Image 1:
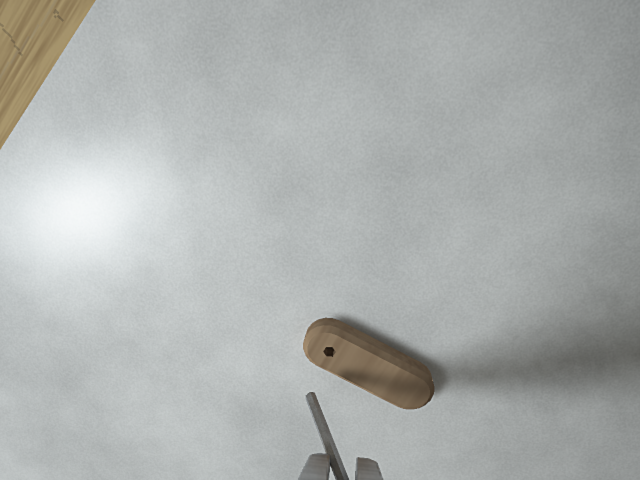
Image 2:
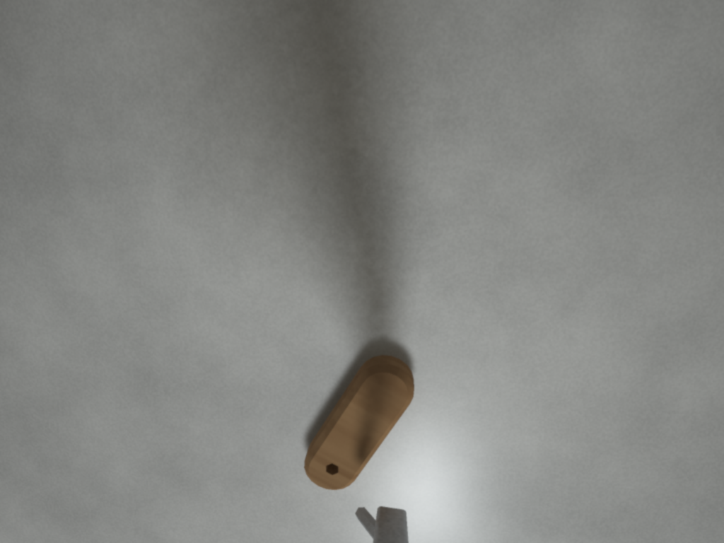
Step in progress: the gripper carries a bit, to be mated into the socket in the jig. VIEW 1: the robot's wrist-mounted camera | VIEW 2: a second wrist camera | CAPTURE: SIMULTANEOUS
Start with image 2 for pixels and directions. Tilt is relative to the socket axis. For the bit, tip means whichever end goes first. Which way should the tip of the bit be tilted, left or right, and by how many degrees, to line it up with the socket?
Right, 16 degrees
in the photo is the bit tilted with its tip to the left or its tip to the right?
left
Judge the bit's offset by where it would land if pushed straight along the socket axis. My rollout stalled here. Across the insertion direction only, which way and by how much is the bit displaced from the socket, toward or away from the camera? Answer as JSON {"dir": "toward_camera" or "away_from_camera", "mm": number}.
{"dir": "away_from_camera", "mm": 4.5}
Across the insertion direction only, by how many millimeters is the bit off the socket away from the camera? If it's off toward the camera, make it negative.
+4.5 mm
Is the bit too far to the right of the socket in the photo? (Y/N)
Y
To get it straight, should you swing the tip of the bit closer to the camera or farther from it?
closer
